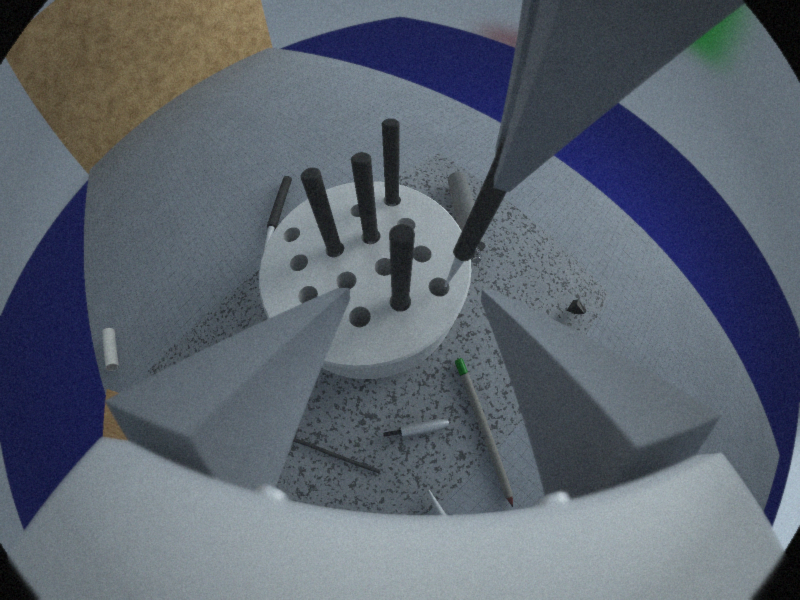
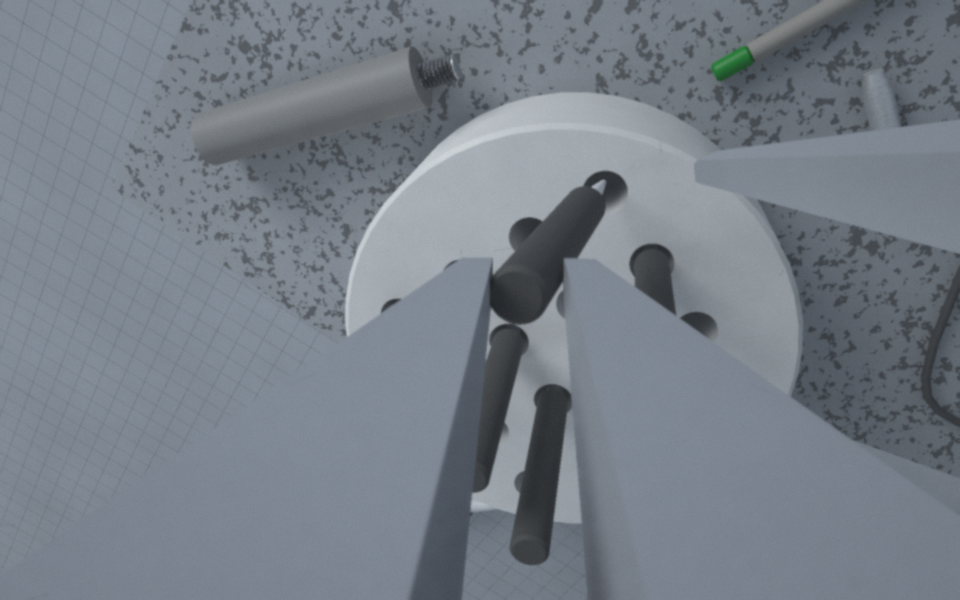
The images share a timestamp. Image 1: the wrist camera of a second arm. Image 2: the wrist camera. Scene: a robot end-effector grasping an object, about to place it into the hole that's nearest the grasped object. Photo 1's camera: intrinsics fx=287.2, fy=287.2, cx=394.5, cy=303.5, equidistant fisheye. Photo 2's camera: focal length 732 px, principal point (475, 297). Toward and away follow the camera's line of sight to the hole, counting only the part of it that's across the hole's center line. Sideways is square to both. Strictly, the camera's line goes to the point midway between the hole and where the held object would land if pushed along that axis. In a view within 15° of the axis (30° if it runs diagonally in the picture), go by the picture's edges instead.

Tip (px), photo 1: (445, 286)
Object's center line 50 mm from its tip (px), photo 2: (576, 217)
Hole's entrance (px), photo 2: (604, 192)
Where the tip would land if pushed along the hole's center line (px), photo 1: (445, 287)
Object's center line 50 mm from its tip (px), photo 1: (469, 239)
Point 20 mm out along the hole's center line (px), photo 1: (443, 273)
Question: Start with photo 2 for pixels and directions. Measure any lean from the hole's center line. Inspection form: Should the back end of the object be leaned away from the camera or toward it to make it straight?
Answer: The back end should be leaned 6° away from the camera.
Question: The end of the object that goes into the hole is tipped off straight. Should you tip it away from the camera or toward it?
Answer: toward
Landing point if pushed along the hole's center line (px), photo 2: (603, 180)
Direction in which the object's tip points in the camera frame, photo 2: [0.30, -0.32, 0.90]
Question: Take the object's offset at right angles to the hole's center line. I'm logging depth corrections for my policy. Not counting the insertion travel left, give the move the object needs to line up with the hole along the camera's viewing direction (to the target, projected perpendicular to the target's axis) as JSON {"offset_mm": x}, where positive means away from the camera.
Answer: {"offset_mm": 4.2}
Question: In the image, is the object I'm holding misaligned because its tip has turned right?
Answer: Yes
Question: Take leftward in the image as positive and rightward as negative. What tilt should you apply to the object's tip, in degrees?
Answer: 7°
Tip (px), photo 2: (603, 181)
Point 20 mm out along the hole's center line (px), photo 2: (603, 213)
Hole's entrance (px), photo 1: (439, 286)
